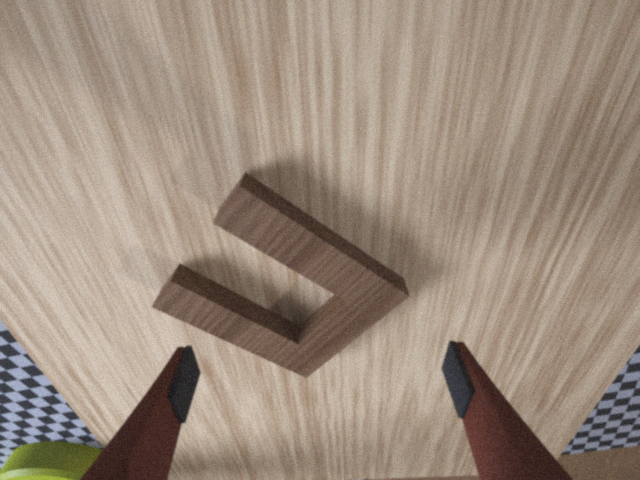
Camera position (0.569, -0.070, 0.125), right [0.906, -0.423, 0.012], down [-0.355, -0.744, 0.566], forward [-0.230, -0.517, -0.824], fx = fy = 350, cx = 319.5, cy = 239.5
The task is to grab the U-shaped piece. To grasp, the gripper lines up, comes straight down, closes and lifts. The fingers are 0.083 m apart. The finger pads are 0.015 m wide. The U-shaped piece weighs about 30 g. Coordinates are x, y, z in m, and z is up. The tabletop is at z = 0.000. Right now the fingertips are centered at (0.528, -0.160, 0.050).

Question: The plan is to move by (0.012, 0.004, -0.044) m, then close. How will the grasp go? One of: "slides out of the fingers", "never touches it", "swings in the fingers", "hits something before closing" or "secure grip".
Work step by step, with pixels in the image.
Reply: Open fingertips: (244, 257) and (438, 254)
Their height above the table: 0.006 m
Way in: clear.
The fingers overlap it by 0.006 m from their tips.
Width at the pads: 0.041 m
Once gripped, the pads press on it head-on.
Weight: about 30 g
Center of mass: (291, 298), 0.029 m horizontally from the middle of where it's gripped
The pads can hold that.
Answer: secure grip
